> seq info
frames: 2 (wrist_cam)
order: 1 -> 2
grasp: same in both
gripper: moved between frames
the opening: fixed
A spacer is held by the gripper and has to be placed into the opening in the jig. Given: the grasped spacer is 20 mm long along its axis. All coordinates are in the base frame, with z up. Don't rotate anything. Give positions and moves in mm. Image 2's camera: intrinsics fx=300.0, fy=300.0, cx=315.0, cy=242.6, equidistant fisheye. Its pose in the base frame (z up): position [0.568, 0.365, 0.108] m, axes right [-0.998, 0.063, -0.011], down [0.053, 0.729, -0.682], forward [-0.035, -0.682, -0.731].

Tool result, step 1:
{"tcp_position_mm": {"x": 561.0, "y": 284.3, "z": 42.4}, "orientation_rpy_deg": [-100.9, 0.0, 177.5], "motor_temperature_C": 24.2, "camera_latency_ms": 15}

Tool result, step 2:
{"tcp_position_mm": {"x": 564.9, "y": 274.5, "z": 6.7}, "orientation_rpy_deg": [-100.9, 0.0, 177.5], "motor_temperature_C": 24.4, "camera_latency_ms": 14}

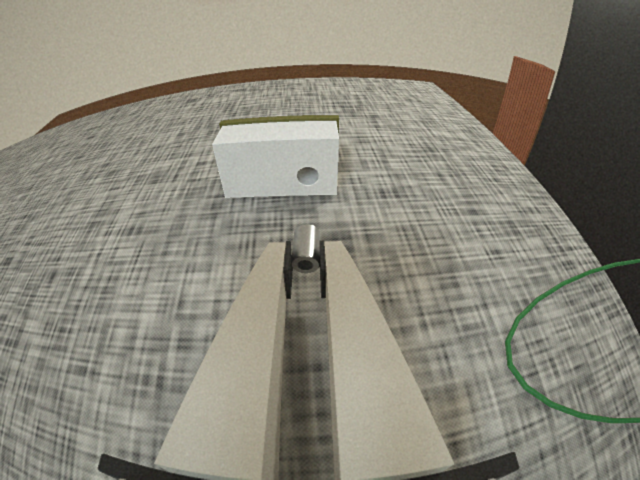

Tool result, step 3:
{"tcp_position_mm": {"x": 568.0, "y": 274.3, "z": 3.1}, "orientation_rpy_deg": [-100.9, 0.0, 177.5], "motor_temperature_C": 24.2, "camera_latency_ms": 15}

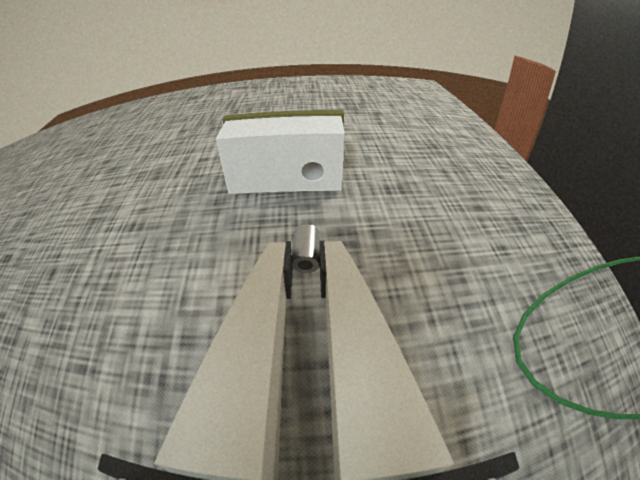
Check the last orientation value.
[-100.9, 0.0, 177.5]
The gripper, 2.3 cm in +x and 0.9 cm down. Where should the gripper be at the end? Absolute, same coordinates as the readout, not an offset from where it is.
{"x": 591.0, "y": 274.3, "z": -5.9}
